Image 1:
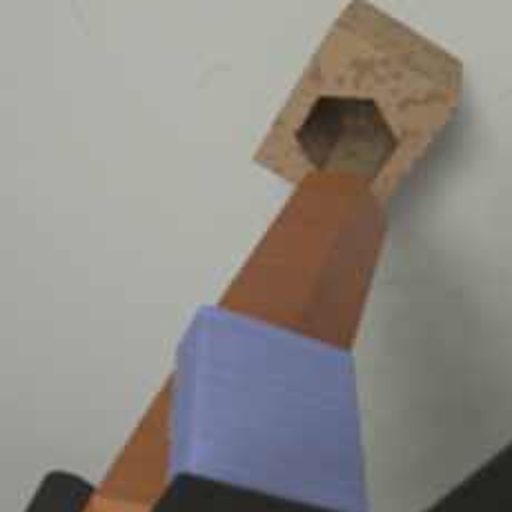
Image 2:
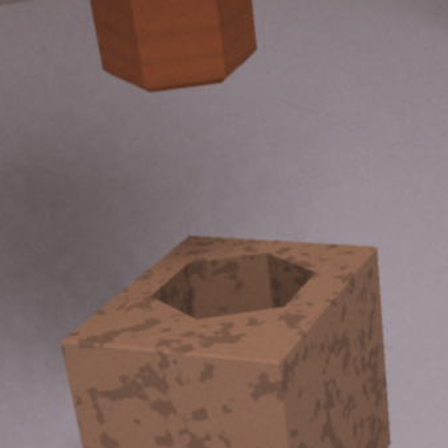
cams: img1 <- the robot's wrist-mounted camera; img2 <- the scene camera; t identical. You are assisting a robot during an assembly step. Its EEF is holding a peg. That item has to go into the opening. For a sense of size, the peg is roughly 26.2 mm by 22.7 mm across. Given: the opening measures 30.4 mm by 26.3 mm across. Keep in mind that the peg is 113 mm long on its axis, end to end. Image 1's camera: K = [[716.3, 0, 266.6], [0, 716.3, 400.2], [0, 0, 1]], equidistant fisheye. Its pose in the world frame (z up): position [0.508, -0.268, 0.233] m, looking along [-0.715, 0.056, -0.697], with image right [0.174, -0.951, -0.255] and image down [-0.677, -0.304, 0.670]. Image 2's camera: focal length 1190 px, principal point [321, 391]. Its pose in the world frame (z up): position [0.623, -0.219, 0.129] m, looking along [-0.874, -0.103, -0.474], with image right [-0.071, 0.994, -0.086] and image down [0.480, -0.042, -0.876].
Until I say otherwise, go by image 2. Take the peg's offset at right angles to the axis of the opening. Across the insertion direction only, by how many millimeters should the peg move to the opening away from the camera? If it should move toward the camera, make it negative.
-3.6 mm

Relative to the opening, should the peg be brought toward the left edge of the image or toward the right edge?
It should be brought toward the right edge.

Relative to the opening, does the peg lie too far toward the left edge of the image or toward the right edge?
It lies too far toward the left edge.

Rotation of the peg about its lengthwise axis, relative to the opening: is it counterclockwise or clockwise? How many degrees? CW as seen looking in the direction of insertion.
0°

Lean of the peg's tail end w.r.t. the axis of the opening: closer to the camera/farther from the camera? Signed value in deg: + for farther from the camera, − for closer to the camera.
-7
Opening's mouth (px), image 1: [346, 139]
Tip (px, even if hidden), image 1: [335, 216]
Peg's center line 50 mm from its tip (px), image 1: [287, 314]
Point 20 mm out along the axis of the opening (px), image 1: [334, 168]
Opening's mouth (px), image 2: [233, 284]
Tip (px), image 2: [181, 66]
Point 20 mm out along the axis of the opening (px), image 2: [219, 178]
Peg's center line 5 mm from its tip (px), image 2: [177, 37]
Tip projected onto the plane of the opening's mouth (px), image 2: [211, 279]
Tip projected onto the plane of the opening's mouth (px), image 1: [359, 152]

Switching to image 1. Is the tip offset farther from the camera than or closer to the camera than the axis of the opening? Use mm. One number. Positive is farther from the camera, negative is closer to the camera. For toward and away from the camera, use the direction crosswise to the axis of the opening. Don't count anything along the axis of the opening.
2.2
